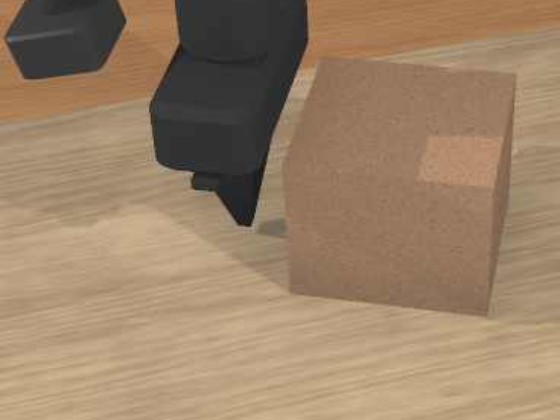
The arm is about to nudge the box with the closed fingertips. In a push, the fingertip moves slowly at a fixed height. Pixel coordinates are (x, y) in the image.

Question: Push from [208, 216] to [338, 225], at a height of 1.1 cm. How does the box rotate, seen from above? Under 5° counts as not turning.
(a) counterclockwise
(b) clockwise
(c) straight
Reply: c
